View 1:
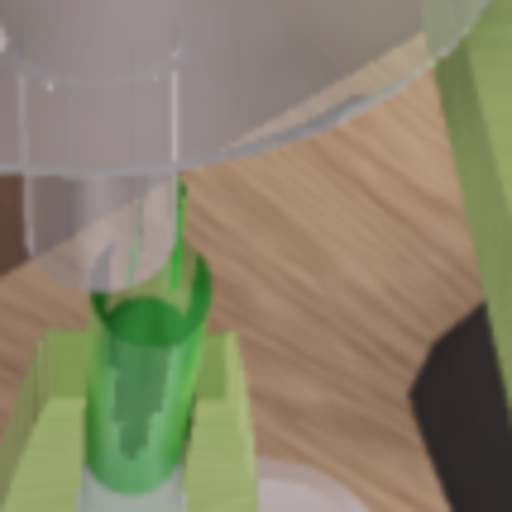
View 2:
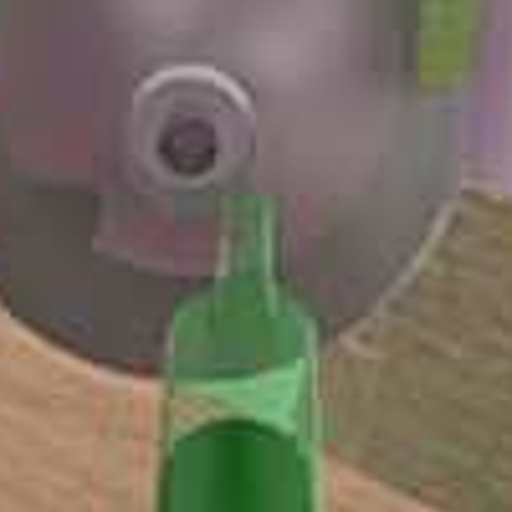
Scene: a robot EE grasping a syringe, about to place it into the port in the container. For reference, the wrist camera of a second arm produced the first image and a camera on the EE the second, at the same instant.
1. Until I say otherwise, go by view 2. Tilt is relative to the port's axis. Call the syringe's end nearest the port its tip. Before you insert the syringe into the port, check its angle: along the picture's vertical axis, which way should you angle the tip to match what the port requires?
Down
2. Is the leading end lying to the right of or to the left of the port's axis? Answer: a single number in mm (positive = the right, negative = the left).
4.8
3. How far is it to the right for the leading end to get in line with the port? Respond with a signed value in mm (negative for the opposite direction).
-4.8
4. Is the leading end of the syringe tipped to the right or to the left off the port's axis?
right
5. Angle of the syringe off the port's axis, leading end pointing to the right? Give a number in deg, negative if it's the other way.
2
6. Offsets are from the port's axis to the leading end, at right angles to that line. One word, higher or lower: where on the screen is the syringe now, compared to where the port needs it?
lower
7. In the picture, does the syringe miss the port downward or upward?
It misses downward in the picture.
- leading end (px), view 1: [163, 190]
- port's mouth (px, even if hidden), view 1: [100, 232]
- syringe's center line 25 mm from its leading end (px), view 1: [149, 298]
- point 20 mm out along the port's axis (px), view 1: [103, 398]
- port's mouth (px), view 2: [188, 147]
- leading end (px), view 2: [247, 207]
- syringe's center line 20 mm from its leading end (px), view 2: [243, 333]
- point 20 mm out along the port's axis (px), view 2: [185, 174]
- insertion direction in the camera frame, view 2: [-0.02, -0.20, 0.98]
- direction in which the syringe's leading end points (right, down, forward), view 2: [0.01, -0.52, 0.85]
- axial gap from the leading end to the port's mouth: 0.7 mm
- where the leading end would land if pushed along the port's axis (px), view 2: [247, 206]
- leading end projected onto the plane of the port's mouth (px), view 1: [163, 183]
